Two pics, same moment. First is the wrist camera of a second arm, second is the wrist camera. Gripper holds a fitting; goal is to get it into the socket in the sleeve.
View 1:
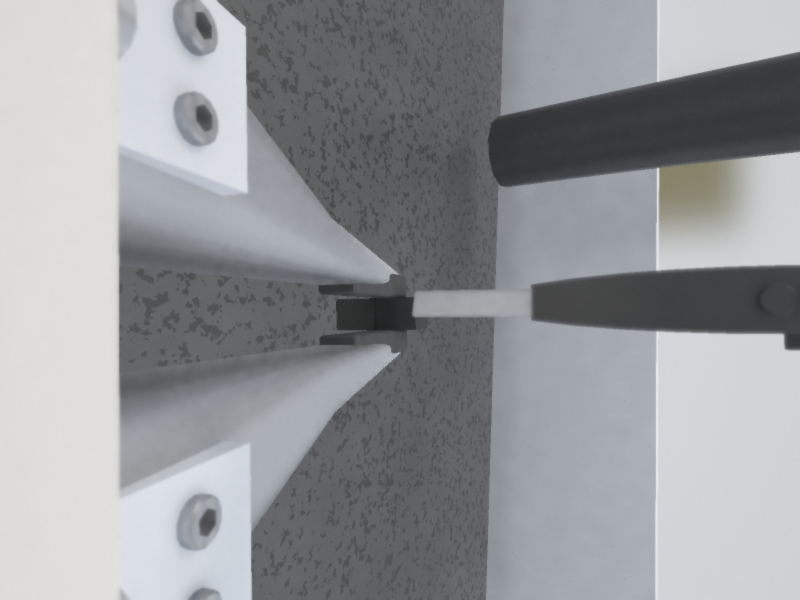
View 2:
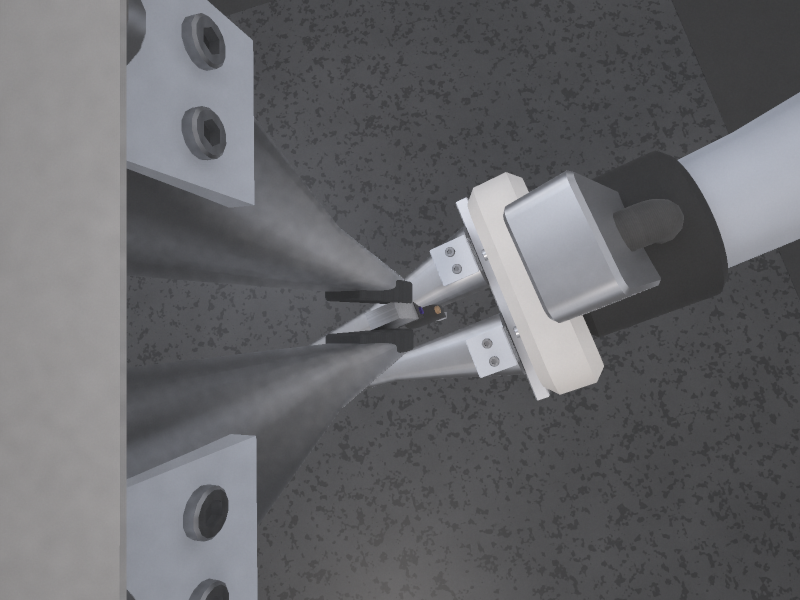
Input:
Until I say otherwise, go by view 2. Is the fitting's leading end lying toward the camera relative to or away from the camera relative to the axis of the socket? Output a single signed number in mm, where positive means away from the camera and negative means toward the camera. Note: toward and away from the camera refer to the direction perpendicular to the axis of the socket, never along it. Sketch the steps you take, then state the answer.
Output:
View 2: tip at [442, 316], socket at [287, 382]
View 1: tip at [420, 304], socket at [421, 312]
Let g be the gap along the axis, d the offset away from view 2's camera, and s the offset downward in view 2
s ≈ -15.2 mm
In view 2 it looks -63.6 mm out along the axis: 0.53 g + 0.85 d + 0.05 s = -63.6
In view 1 it looks -0.1 mm out along the axis: 0.96 g + 0.26 d + 0.05 s = -0.1
Solving: g = 24.9 mm, d = -89.5 mm
Answer: -89.5

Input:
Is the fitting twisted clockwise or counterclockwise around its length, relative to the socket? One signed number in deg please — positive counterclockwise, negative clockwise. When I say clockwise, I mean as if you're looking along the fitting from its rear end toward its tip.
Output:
-1

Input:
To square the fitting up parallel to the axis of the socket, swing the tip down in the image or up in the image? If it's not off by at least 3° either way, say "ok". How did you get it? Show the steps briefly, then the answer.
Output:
Tip at [442, 316]
50 mm back along its center line: [402, 316]
If it were straight, that would be at [403, 318]
The difference has a component of 2.1 px up in the image
At about 3.31 px/mm, that's 2.1 / 3.31 = 0.6 mm
Its rear end leans asin(0.6 / 50) = 1° that way, so its tip points down in the image
Answer: ok

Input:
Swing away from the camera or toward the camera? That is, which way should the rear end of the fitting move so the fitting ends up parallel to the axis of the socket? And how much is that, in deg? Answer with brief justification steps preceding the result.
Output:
Tip at [442, 316]
50 mm back along its center line: [402, 316]
If it were straight, that would be at [403, 318]
The difference has a component of 0.4 px away from the camera
At about 3.16 px/mm, that's 0.4 / 3.16 = 0.1 mm
Its rear end leans asin(0.1 / 50) = 0° that way
Answer: 0°
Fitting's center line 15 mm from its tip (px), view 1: [591, 302]
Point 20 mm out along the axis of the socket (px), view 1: [492, 311]
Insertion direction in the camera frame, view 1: [-0.95, 0.03, 0.31]
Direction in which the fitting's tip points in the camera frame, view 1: [-0.95, 0.01, 0.31]
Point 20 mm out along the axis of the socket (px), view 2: [264, 388]
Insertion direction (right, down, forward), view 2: [0.31, 0.02, 0.95]
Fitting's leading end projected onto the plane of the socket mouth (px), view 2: [455, 316]
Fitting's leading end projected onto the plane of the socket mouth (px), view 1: [198, 309]
